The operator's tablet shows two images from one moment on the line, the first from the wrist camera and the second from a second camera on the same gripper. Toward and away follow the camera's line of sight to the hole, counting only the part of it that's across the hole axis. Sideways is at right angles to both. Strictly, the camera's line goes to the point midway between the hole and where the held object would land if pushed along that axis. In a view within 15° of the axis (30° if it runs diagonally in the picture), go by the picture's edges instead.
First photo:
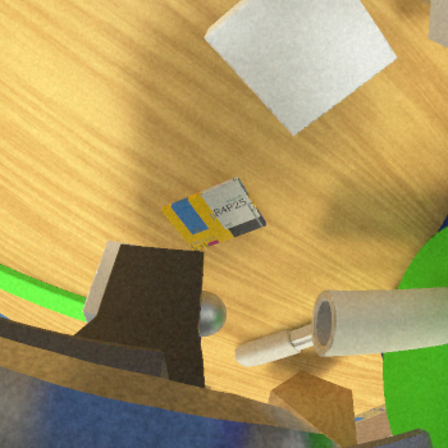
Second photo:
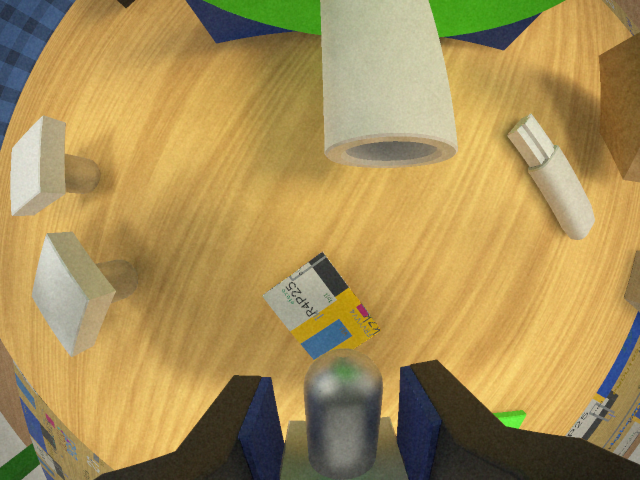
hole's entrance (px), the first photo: (321, 323)
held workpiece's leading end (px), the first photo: (226, 315)
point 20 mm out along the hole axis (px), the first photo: (266, 322)
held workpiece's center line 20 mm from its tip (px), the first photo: (160, 308)
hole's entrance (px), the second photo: (391, 155)
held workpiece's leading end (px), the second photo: (343, 353)
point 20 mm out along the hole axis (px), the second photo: (394, 266)
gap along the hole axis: 34.6 mm
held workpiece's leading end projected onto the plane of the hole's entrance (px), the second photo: (340, 148)
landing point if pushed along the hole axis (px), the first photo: (333, 319)

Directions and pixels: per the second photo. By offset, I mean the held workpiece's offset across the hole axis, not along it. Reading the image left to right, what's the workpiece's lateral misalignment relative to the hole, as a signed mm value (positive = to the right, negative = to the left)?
-8.7 mm

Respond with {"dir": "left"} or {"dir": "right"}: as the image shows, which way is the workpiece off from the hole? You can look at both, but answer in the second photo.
{"dir": "left"}

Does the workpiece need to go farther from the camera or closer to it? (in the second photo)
Farther from the camera, by 5.8 mm.

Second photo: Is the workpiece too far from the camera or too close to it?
Too close to the camera, by 5.8 mm.

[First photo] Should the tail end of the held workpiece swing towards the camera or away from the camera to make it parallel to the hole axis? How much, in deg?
0.4° towards

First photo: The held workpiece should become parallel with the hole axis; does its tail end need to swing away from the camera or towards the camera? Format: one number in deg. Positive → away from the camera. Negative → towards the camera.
-0.4
